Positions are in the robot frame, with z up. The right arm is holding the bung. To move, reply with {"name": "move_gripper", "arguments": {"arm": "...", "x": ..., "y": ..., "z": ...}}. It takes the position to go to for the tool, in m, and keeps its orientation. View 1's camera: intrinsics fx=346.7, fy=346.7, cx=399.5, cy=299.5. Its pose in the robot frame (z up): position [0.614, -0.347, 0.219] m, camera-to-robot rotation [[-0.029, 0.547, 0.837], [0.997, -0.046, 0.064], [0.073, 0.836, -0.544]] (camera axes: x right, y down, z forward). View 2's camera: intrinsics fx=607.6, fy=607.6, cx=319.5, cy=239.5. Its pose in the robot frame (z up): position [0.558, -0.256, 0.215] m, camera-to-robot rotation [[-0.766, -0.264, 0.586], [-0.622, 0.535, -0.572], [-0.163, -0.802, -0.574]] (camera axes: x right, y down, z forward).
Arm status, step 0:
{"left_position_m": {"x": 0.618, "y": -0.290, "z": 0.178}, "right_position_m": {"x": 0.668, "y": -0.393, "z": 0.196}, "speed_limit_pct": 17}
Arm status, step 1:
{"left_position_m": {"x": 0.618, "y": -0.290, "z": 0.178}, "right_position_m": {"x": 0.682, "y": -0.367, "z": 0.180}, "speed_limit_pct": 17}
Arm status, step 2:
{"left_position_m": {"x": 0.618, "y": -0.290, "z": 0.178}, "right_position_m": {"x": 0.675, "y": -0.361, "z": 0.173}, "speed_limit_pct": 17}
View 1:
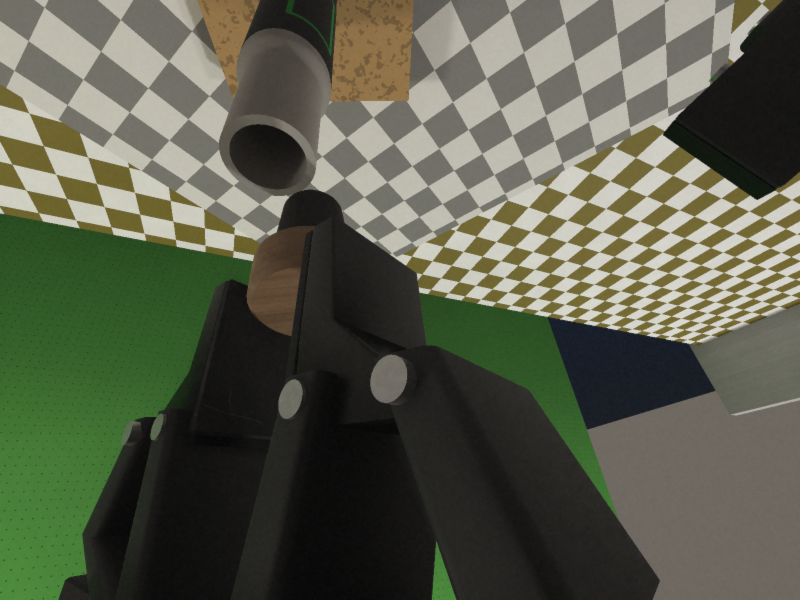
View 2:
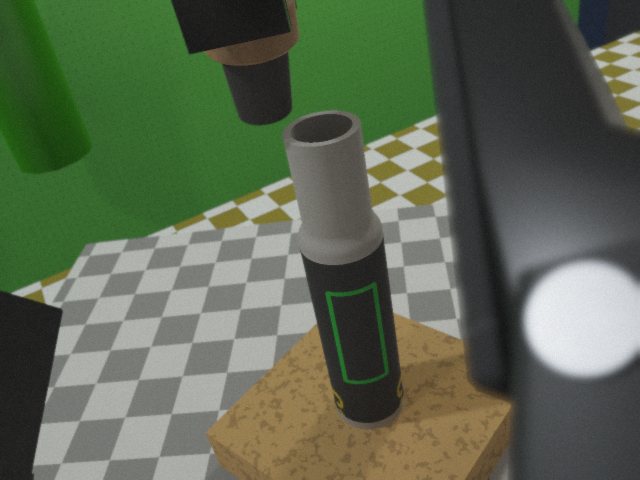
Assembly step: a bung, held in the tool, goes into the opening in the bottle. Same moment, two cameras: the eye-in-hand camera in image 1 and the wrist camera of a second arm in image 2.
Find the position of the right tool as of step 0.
{"x": 0.668, "y": -0.393, "z": 0.196}
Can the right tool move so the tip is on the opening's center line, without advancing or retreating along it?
{"name": "move_gripper", "arguments": {"arm": "right", "x": 0.664, "y": -0.370, "z": 0.173}}
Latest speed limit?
17%
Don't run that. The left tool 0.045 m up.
{"name": "move_gripper", "arguments": {"arm": "left", "x": 0.618, "y": -0.290, "z": 0.223}}
